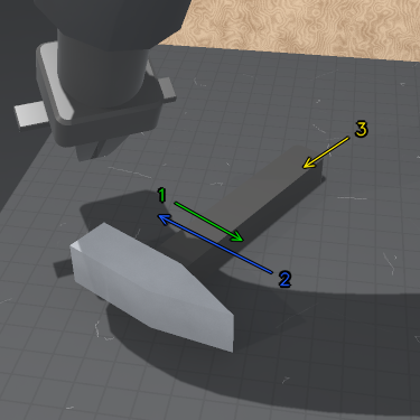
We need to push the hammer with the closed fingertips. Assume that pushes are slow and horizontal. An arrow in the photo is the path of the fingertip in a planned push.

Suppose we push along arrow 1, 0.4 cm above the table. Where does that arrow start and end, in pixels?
From (175, 203) to (241, 240)

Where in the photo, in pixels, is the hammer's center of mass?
(152, 275)

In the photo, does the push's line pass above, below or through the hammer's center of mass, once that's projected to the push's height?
Above it

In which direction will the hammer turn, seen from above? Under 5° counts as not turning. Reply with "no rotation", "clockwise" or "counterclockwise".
clockwise
